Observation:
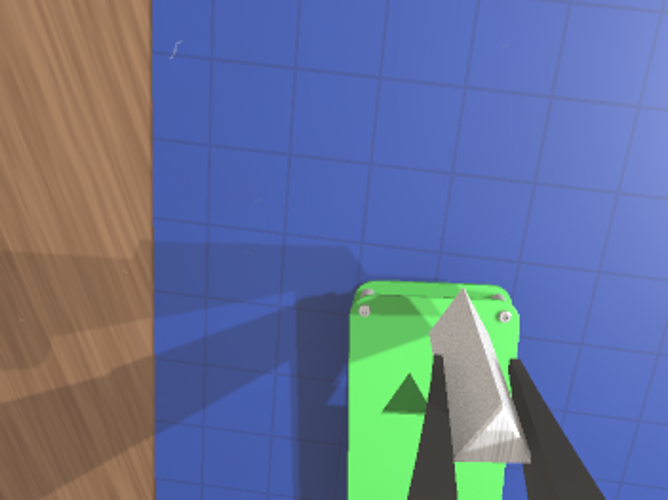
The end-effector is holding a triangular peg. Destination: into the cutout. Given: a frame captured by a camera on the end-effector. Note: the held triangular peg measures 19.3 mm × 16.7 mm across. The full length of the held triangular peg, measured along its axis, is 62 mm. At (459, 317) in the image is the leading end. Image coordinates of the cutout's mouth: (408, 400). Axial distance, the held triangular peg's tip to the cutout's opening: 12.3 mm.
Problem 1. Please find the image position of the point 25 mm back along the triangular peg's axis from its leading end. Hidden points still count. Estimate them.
(471, 358)
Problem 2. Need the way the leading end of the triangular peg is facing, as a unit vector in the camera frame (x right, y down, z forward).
[0.01, -0.42, 0.91]
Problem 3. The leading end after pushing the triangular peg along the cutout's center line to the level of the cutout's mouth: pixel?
(457, 304)
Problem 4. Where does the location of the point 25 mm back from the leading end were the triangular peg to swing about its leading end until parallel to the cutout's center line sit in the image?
(467, 349)
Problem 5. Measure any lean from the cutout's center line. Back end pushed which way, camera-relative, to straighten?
Toward the camera.
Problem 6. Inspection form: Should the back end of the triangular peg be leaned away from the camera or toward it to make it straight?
The back end should be leaned 7° toward the camera.
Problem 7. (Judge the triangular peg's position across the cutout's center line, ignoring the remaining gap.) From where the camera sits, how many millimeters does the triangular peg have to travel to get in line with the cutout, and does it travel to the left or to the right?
19.8 mm, to the left
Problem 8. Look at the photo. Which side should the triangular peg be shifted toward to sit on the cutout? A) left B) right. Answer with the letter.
A
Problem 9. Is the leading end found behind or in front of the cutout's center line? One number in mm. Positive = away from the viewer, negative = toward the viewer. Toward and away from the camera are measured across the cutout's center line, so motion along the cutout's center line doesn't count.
-35.5
